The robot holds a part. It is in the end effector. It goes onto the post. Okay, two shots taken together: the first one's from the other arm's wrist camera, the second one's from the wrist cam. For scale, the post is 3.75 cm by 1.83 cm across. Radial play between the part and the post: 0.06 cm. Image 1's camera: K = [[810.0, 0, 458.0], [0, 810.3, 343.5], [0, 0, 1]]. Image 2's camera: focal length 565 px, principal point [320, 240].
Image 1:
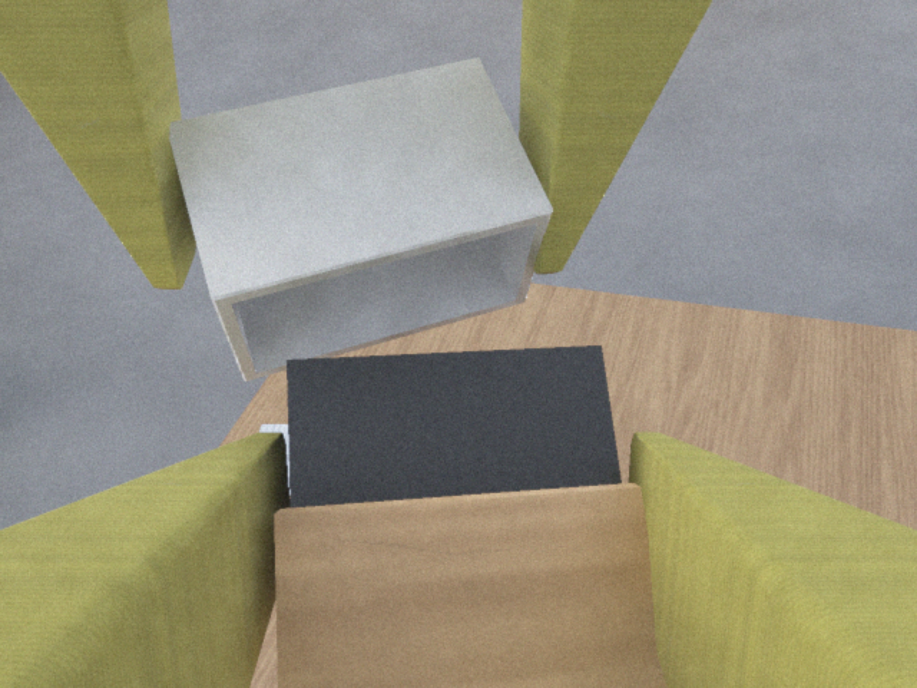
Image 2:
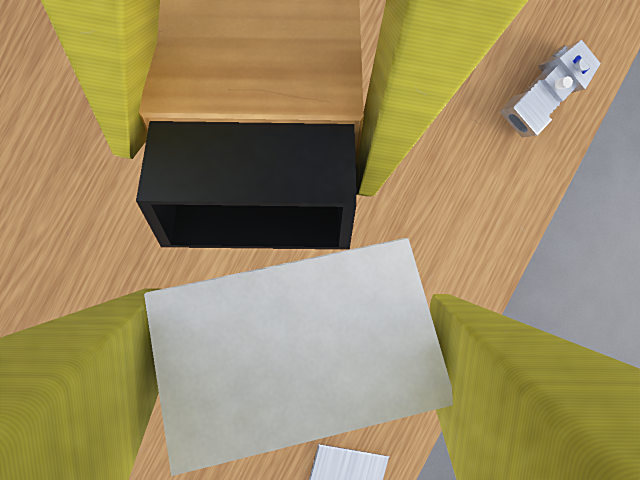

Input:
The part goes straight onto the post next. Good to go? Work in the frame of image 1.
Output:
Not yet. Tilt the part's tail end 15° right and 8° towards the camera, pivoting on its leading end. Shift the part 5.7 mm right. Then push it straight on.

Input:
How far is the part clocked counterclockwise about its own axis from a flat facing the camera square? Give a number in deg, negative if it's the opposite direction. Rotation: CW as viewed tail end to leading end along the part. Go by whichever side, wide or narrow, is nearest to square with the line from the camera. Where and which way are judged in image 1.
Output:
10

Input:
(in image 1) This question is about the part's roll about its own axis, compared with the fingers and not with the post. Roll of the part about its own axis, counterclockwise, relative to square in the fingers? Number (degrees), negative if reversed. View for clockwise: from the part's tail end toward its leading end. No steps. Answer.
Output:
-1

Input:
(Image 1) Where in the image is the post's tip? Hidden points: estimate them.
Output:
[440, 373]

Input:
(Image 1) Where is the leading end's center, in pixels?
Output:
[390, 301]

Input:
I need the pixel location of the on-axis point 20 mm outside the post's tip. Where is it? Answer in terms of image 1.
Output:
[428, 230]

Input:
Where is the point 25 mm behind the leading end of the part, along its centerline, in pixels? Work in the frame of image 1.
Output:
[337, 157]

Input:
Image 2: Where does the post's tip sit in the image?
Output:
[251, 227]

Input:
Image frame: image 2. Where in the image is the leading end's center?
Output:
[280, 280]

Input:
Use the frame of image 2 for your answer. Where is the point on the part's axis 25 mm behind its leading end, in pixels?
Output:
[312, 424]

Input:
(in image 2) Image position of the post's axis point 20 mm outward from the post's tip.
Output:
[244, 332]

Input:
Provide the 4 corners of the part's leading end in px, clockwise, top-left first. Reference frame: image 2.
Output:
[143, 292], [407, 236], [383, 271], [172, 317]

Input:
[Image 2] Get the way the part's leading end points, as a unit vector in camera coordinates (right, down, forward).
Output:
[-0.23, -0.93, 0.28]

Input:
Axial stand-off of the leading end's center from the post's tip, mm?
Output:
10.2 mm

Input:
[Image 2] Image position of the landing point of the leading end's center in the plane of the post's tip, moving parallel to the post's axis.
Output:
[282, 229]

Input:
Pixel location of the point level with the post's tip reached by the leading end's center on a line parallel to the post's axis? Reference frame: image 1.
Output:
[395, 376]
